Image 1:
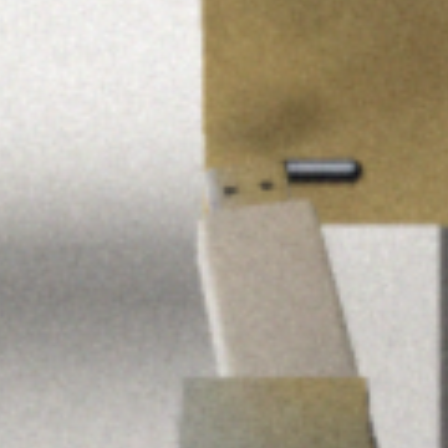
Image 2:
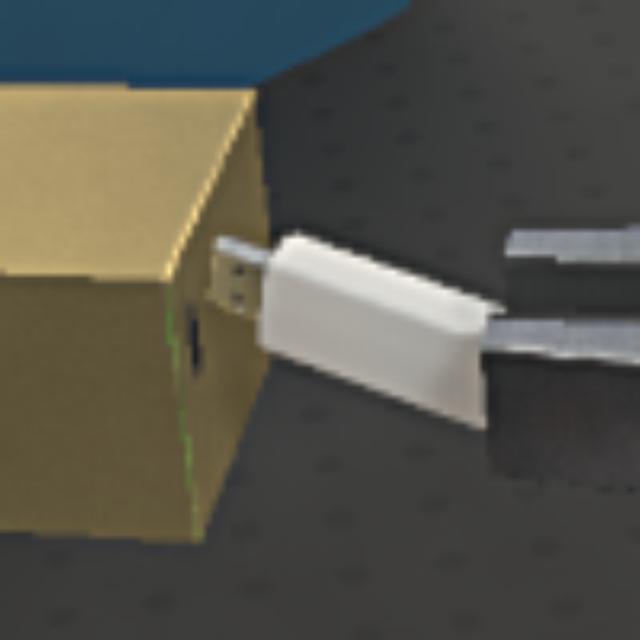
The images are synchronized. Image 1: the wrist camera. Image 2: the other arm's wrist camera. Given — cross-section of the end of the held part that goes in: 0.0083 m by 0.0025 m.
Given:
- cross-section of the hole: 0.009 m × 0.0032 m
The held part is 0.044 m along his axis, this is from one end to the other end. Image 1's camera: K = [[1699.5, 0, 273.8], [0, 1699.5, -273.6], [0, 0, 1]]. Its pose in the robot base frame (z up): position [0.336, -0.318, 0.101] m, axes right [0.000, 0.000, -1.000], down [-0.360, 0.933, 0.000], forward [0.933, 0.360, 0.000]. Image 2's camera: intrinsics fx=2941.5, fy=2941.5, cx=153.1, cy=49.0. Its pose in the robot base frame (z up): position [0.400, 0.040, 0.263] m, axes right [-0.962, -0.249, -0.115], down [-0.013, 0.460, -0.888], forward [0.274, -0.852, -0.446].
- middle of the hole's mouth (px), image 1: (320, 171)
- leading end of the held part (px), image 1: (242, 170)
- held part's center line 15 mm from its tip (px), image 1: (270, 295)
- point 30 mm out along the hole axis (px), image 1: (328, 383)
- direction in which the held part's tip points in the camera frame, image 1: [-0.19, -0.57, 0.80]
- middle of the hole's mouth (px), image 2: (194, 340)
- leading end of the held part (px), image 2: (215, 268)
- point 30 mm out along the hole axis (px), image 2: (474, 352)
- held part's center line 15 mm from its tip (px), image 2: (344, 314)
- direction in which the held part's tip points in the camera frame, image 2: [-0.88, -0.29, 0.38]
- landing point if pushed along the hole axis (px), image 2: (191, 267)
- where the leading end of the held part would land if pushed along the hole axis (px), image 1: (243, 154)

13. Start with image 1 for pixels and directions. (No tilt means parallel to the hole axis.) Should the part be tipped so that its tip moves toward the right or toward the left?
Its tip should move toward the right.

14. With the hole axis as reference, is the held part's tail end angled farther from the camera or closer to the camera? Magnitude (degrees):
14.3° farther

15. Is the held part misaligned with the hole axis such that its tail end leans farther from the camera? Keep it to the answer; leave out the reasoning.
yes

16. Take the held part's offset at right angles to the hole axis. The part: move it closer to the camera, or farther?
Farther

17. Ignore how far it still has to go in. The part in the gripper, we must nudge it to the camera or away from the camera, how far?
Away from the camera, 2.1 mm.
